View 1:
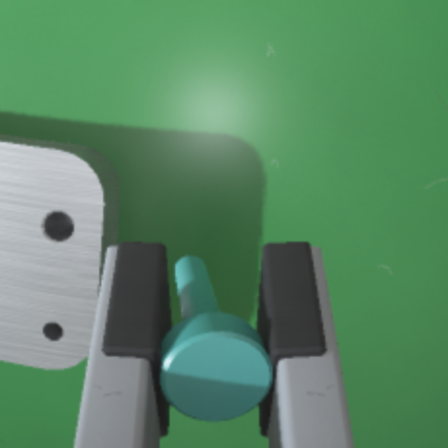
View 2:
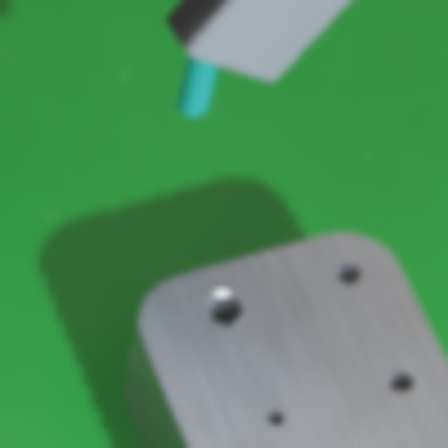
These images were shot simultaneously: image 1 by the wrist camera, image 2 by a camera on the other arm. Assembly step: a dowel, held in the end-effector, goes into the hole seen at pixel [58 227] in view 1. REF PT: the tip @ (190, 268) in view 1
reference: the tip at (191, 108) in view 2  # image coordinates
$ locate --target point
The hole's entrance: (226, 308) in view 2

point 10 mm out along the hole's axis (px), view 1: (46, 235)
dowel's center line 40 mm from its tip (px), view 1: (216, 374)
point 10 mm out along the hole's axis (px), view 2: (235, 276)
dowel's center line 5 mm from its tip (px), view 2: (197, 85)
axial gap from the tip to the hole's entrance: 21 mm
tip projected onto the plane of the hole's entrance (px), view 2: (174, 186)
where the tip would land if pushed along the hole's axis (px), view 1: (193, 244)
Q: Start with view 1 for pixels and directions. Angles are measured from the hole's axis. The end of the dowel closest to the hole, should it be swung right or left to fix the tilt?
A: It should be swung right.
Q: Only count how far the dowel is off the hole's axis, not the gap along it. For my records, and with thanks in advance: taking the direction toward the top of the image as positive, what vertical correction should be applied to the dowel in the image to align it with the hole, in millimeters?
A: +3 mm
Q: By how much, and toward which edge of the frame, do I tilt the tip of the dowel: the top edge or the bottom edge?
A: 6° toward the bottom edge
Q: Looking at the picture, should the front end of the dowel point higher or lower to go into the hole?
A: lower
